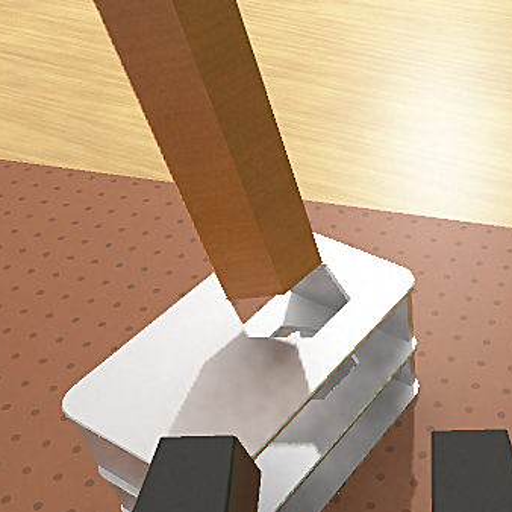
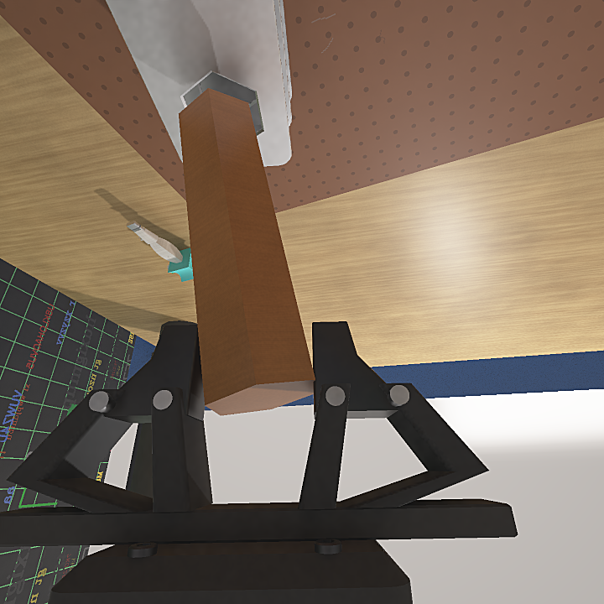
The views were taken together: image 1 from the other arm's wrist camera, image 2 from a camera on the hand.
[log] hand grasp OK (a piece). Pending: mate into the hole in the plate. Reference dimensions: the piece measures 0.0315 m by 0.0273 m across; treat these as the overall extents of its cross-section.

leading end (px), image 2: x=218, y=126
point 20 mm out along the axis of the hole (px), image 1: x=277, y=244
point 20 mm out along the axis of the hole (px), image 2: x=219, y=145
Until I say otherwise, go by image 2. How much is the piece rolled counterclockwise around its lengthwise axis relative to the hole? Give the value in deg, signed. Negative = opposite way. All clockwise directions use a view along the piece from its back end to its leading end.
-2
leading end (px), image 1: x=268, y=268
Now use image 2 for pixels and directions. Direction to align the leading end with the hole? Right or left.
right
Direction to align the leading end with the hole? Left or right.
right
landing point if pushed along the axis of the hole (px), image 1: x=277, y=308
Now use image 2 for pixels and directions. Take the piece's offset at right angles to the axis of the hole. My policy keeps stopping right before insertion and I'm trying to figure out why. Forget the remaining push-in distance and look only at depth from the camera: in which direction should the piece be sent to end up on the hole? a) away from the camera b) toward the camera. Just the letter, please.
a
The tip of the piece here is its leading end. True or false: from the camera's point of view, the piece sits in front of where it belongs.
True
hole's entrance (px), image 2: x=224, y=114
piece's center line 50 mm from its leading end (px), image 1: x=198, y=88
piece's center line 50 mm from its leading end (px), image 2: x=234, y=219
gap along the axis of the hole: 15 mm
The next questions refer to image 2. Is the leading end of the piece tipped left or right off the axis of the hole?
left
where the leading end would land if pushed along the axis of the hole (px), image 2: x=222, y=104
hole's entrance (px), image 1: x=288, y=299
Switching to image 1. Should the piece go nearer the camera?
No
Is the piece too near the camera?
Yes
